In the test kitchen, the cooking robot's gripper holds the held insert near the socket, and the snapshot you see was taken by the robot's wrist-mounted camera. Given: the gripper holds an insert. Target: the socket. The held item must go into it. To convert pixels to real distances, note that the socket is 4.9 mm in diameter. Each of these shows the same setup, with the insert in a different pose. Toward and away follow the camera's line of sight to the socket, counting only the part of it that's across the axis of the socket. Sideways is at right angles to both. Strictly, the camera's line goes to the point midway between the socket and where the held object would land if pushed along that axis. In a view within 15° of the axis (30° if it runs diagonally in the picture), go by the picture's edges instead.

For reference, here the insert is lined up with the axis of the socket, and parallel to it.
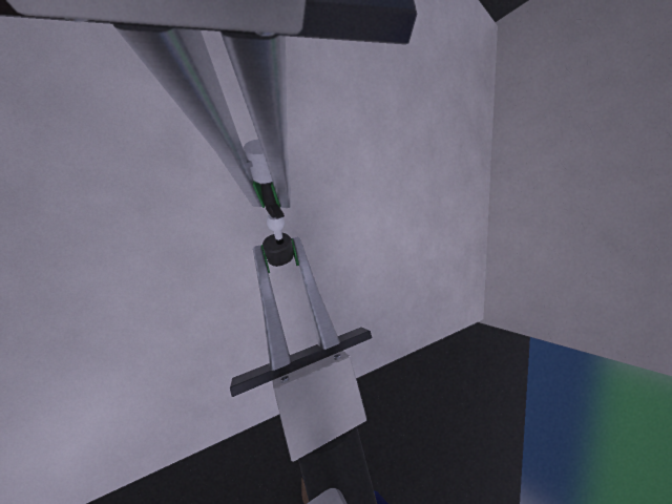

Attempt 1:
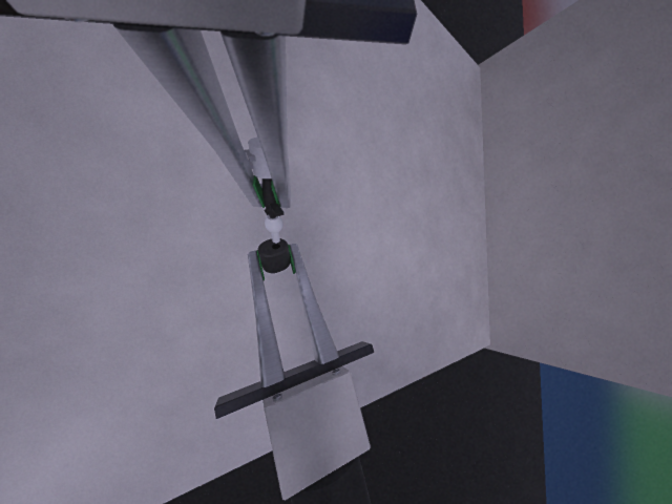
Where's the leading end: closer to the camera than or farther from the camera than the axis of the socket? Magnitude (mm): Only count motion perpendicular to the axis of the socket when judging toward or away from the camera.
2 mm farther
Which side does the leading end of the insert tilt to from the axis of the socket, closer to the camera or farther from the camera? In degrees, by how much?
1° farther
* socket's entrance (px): (275, 246)
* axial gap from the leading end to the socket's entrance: 3 mm

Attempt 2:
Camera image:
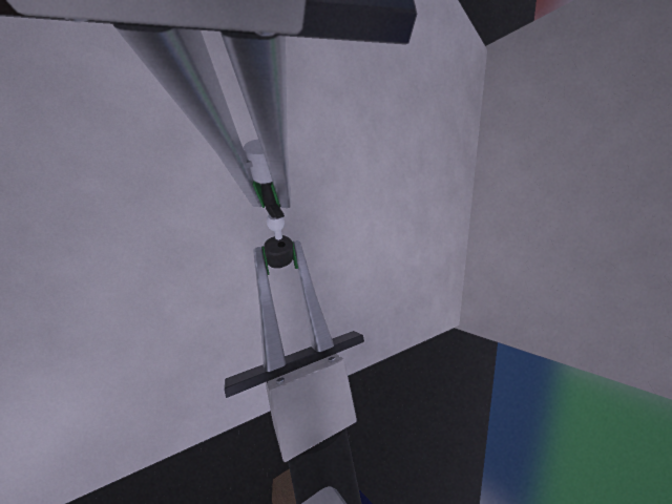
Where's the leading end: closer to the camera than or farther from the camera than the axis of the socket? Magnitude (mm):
1 mm farther
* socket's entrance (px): (281, 244)
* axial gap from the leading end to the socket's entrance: 6 mm

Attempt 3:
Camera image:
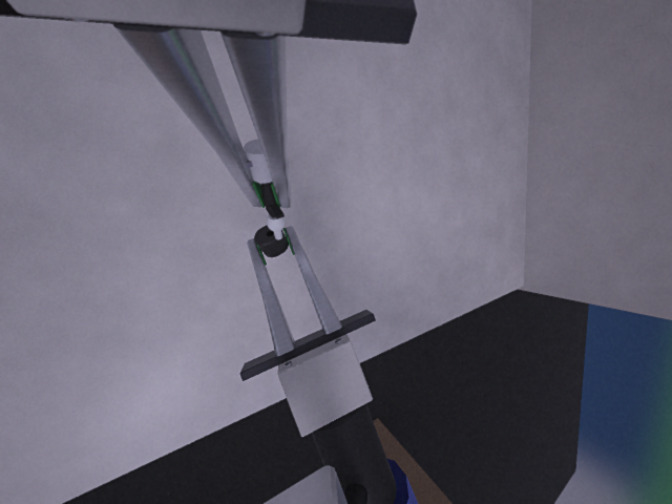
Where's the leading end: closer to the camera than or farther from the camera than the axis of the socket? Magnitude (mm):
7 mm closer
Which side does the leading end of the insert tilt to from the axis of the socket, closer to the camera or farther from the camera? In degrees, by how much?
0°
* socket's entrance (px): (270, 233)
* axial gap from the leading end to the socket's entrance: 1 mm

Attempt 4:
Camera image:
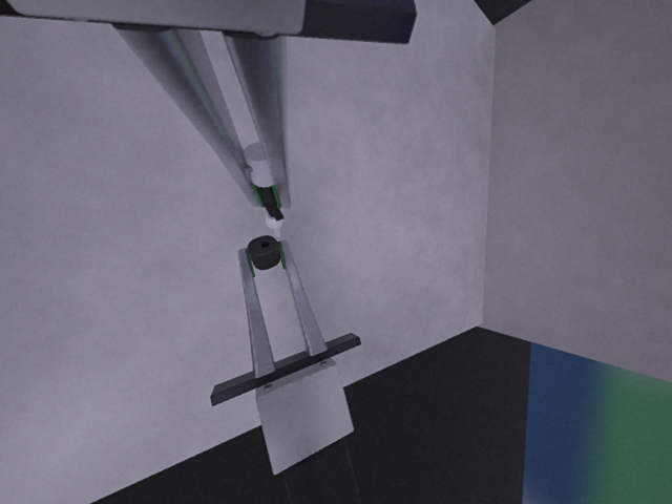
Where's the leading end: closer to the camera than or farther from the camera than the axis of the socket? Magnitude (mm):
4 mm farther
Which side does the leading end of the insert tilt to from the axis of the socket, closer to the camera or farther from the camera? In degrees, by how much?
7° farther
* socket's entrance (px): (265, 244)
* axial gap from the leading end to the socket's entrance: 3 mm

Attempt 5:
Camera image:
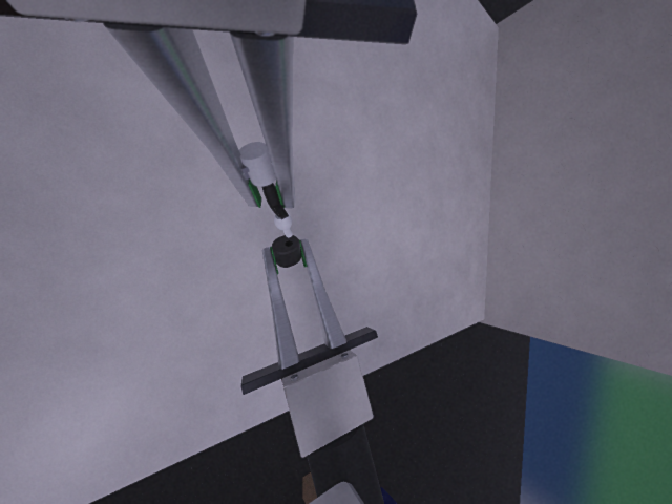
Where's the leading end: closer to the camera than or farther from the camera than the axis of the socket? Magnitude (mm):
0 mm
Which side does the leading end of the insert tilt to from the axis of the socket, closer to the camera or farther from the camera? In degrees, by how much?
2° farther
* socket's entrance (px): (288, 243)
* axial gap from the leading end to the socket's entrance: 8 mm

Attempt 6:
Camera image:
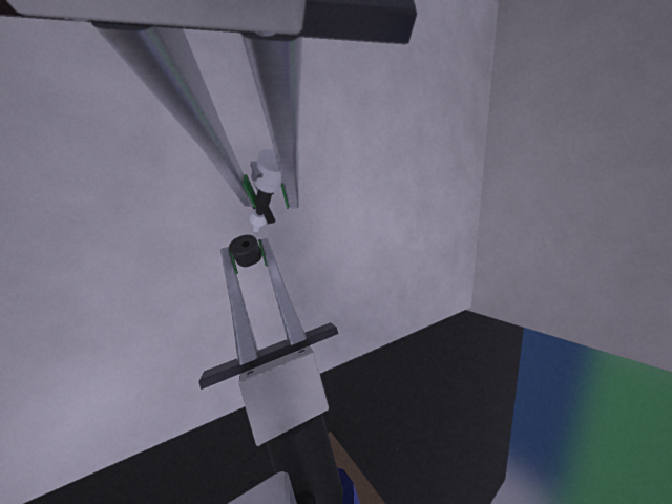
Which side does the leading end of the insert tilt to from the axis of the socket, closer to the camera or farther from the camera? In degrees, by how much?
16° farther
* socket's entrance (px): (245, 243)
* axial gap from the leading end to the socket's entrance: 12 mm

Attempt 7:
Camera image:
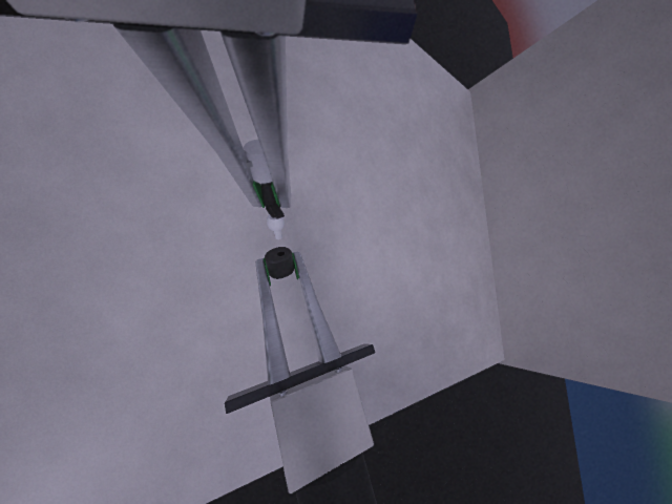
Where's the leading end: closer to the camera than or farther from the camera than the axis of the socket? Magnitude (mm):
3 mm closer
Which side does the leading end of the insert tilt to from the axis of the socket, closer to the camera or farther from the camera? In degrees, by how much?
12° farther
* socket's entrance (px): (280, 253)
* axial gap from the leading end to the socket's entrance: 16 mm
